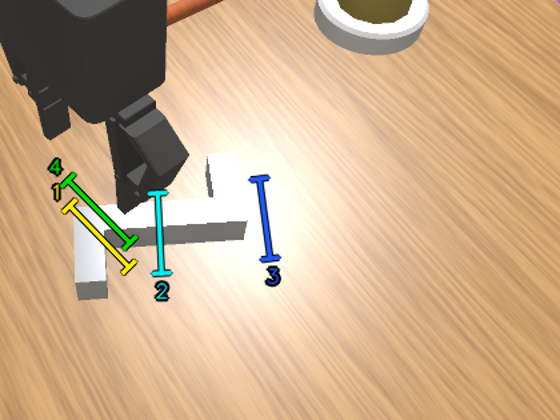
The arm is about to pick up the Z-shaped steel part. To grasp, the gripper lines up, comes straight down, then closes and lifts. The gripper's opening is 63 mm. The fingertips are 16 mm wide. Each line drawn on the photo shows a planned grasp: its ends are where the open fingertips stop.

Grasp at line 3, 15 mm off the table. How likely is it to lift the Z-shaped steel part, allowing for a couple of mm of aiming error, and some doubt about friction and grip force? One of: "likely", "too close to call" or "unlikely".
unlikely
